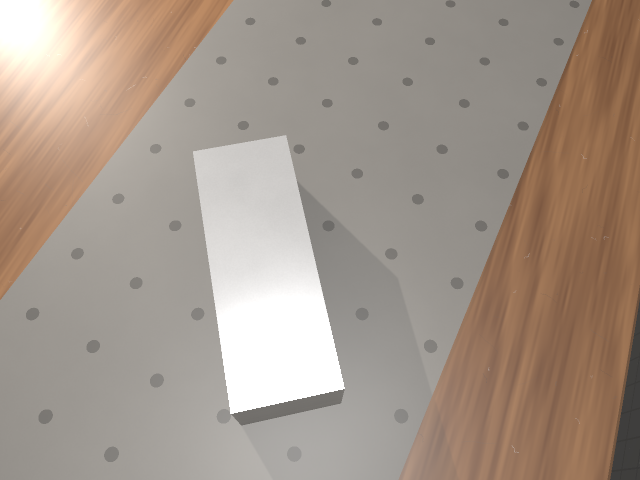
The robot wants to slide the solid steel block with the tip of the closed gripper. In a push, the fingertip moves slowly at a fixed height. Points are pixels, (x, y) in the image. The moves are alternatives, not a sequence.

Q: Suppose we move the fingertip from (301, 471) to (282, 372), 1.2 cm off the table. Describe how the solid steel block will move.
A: It slides along with almost no turn.

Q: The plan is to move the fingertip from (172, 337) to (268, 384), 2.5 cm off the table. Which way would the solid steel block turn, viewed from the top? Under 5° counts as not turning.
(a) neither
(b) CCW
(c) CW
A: b

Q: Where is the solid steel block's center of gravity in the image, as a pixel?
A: (264, 273)

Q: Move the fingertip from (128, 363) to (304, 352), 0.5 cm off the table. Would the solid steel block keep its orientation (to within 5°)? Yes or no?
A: No

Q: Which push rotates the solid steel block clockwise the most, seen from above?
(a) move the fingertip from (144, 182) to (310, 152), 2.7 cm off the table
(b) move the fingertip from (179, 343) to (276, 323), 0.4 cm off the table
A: (a)
